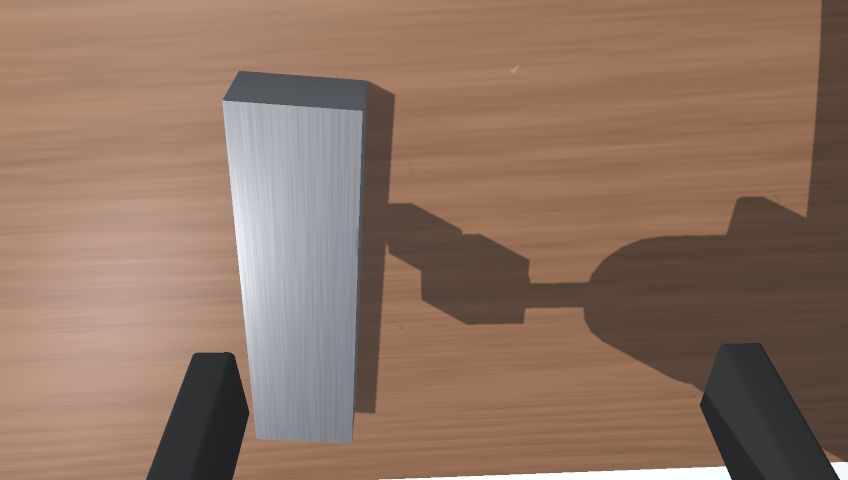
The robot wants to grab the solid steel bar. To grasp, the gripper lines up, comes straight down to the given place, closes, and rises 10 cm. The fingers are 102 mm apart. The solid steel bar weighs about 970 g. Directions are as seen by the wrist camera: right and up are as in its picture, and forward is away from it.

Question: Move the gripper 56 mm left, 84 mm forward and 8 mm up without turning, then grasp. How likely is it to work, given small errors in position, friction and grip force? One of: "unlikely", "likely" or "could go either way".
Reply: could go either way

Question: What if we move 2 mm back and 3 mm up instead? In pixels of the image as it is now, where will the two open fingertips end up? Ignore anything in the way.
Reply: (239, 370) and (713, 362)
